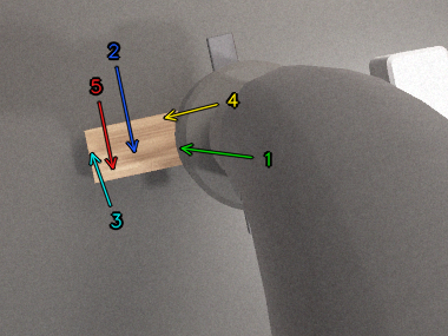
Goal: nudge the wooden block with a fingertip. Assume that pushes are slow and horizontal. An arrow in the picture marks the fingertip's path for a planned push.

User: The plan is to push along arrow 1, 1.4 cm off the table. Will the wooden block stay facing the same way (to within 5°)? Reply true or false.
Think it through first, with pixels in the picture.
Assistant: The push goes from (252, 157) to (181, 148).
In the picture, it goes mostly left.
The center of mass is at (143, 144).
The push's line passes through the center of mass.
Pushing left, through the center of mass, slides it with almost no turn.
Answer: true
